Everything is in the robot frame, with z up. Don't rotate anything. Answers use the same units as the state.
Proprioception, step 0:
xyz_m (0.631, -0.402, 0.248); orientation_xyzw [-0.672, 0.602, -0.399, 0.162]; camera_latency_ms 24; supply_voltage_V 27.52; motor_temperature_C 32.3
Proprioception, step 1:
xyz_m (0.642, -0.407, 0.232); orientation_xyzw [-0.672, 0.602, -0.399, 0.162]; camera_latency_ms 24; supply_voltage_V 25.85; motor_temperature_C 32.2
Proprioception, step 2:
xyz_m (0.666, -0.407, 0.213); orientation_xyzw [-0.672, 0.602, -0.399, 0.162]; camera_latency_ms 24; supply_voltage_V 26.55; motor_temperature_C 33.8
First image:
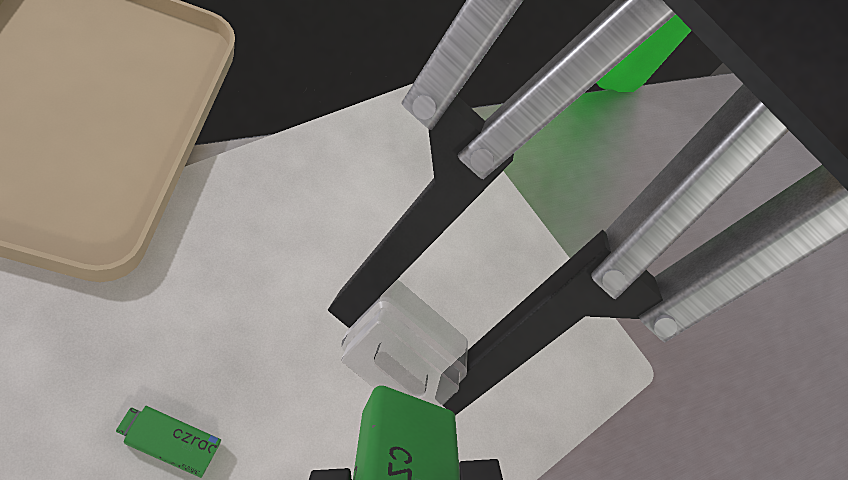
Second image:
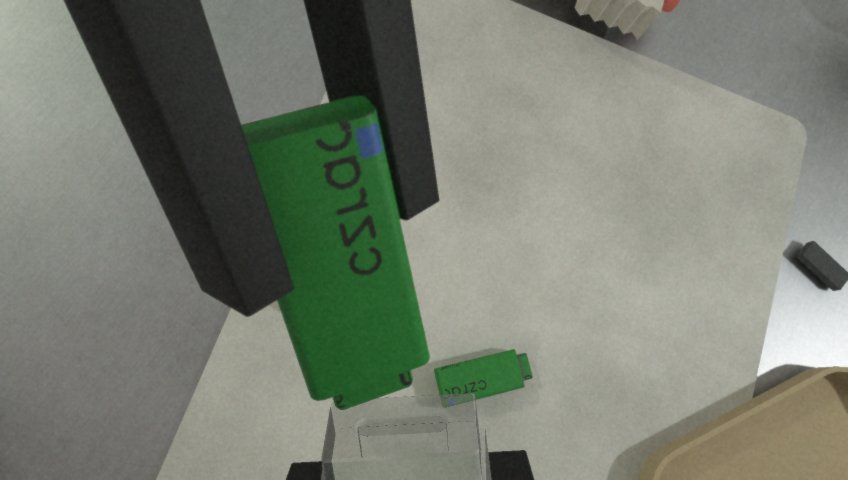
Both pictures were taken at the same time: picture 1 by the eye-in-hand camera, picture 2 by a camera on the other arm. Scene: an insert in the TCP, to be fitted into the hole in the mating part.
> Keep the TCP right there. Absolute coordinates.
(0.666, -0.407, 0.213)
